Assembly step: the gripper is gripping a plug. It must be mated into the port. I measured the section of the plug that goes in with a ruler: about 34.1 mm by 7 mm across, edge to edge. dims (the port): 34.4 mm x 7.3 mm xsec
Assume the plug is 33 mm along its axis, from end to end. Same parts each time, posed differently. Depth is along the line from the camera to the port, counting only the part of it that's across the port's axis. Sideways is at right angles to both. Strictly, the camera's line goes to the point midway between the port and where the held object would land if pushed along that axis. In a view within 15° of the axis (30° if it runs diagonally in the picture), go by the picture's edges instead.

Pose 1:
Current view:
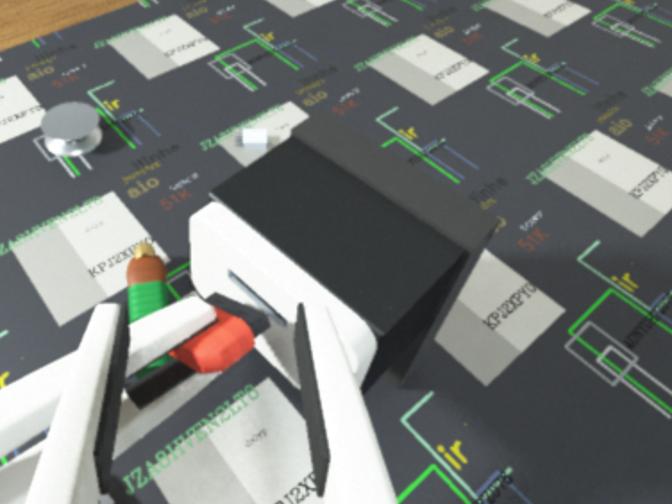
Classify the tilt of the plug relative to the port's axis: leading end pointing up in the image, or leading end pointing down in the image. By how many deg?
3 degrees down
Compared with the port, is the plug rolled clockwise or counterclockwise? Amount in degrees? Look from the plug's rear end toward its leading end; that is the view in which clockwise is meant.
30 degrees counterclockwise
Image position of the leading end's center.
[241, 308]
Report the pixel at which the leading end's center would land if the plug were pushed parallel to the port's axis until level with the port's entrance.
[257, 294]

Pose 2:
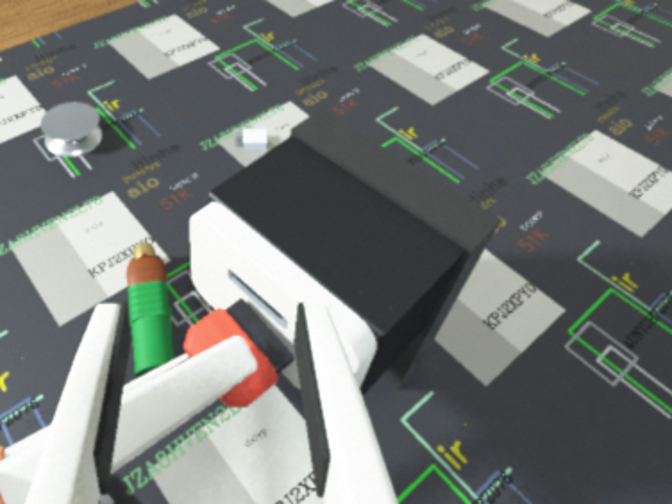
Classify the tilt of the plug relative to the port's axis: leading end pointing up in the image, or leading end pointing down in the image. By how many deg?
3 degrees down
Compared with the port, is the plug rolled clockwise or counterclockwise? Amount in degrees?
1 degree clockwise
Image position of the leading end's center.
[266, 328]
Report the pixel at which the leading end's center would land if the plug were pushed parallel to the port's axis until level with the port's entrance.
[272, 323]

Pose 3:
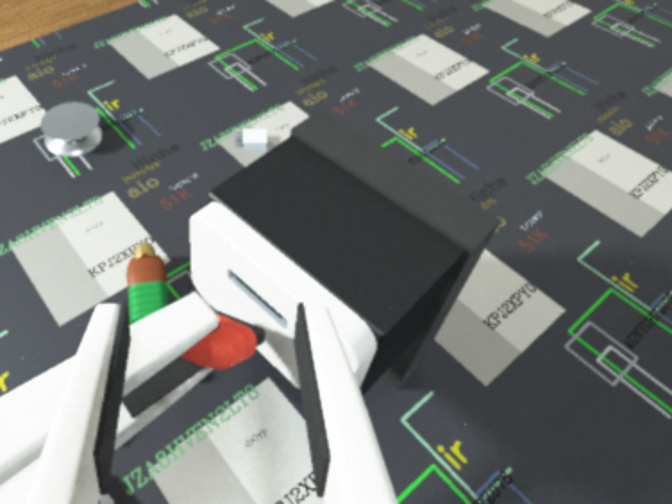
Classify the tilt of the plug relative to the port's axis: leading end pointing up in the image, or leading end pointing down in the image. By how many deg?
11 degrees down
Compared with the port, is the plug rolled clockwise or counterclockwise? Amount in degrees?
22 degrees counterclockwise
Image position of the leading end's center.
[230, 323]
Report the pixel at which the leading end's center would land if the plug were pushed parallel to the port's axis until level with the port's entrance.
[255, 301]

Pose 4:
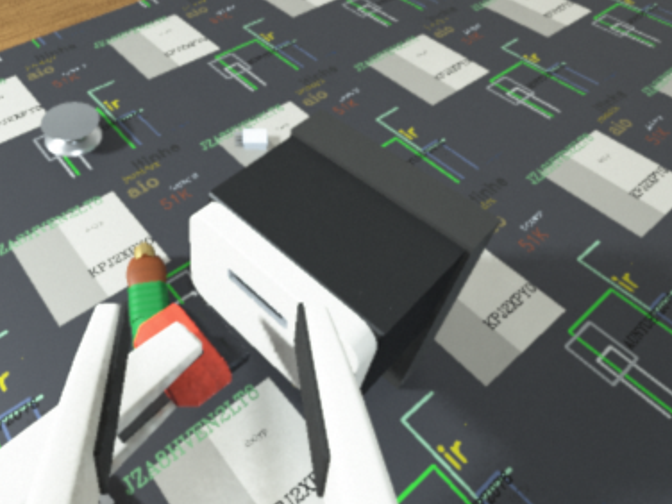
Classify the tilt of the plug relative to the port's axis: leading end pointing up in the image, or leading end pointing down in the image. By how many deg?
5 degrees down
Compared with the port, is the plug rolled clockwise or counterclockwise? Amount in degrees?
0 degrees
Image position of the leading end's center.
[222, 326]
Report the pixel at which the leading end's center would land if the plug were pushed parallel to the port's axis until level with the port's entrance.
[258, 296]

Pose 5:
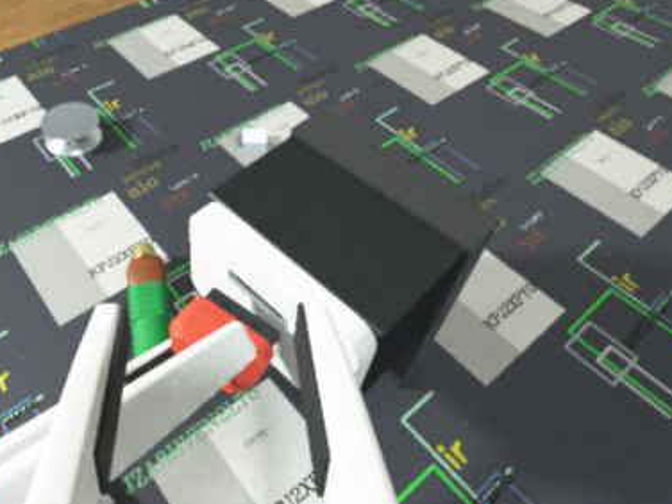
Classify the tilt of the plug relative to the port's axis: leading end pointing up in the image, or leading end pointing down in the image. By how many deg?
8 degrees up
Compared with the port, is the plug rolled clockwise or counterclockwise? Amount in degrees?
5 degrees clockwise
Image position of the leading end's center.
[244, 313]
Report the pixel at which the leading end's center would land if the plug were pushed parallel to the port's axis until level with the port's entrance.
[259, 300]

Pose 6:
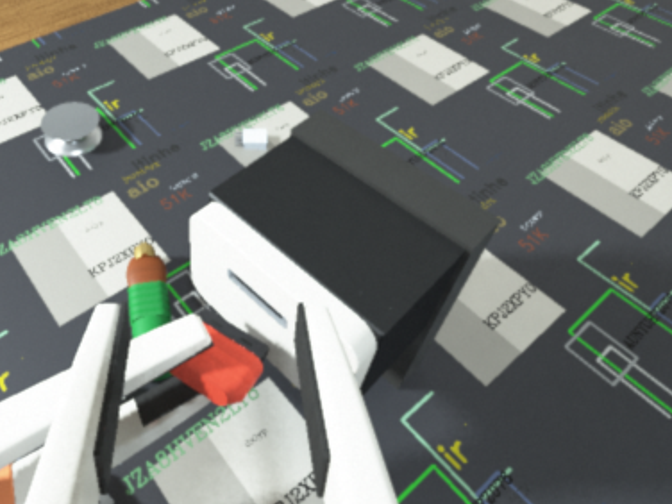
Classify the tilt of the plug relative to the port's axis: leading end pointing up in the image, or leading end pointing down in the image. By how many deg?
8 degrees up
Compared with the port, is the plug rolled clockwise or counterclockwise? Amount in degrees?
0 degrees
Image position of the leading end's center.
[235, 331]
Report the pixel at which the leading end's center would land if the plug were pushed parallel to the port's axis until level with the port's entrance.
[250, 317]

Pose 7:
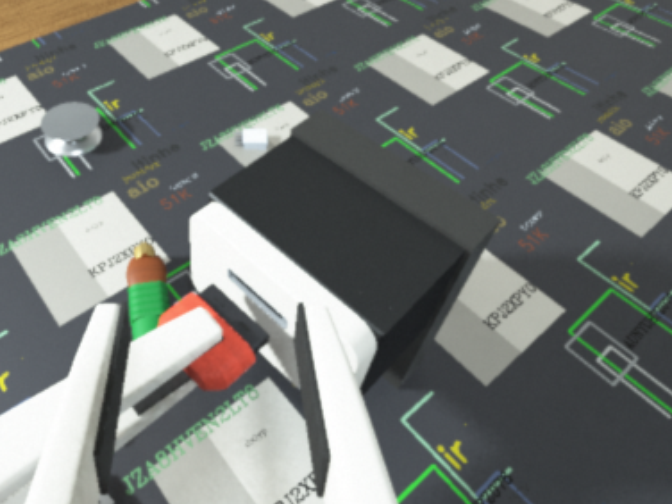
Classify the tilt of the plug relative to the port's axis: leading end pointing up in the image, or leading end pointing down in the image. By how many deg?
0 degrees
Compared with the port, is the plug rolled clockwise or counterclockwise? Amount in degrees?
0 degrees
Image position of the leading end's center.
[239, 311]
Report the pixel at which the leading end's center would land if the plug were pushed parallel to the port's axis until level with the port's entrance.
[256, 297]
